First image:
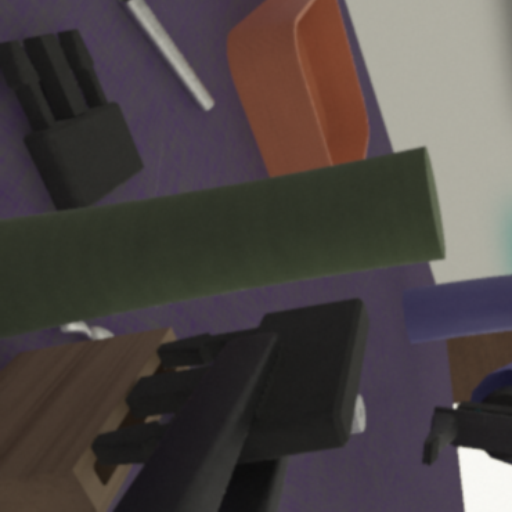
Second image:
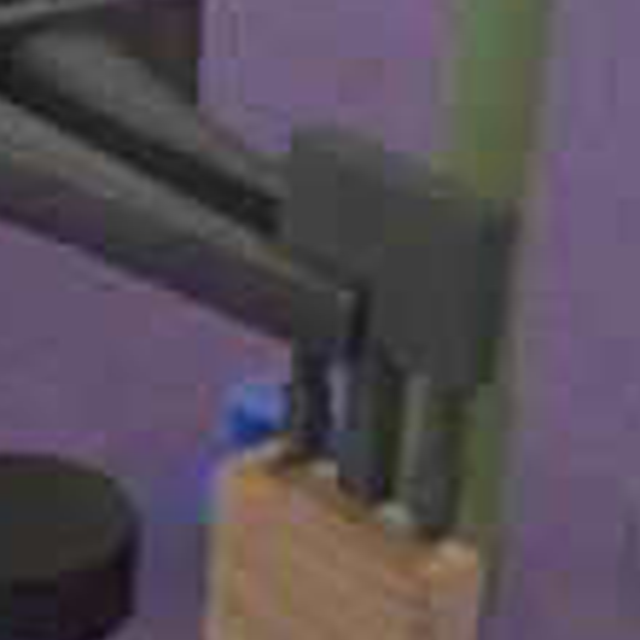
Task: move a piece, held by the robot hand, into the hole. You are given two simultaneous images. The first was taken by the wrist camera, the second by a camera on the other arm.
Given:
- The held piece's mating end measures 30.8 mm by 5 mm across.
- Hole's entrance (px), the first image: (141, 409)
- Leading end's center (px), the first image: (135, 398)
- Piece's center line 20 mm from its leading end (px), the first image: (232, 382)
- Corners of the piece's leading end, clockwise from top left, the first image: (162, 342), (170, 360), (101, 467), (89, 446)
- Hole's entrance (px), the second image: (347, 508)
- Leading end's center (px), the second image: (364, 498)
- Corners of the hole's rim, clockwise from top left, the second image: (252, 464), (283, 453), (447, 554), (416, 567)
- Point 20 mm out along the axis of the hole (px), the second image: (361, 367)
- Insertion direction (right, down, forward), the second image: [-0.07, 0.89, 0.45]
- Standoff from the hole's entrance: 0.3 mm
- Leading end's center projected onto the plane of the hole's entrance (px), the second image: (364, 500)
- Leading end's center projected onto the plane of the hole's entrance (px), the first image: (134, 398)
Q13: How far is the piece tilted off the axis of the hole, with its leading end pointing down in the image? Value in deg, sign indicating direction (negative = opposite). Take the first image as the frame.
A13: 0
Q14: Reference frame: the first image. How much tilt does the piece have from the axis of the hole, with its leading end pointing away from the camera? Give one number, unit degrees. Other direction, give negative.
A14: 1
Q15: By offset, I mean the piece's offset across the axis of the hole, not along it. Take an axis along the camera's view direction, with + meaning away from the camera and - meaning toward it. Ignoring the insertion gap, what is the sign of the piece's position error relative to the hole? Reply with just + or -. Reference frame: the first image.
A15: -
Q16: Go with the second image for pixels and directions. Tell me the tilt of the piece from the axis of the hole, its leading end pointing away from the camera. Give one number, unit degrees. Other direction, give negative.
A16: -1
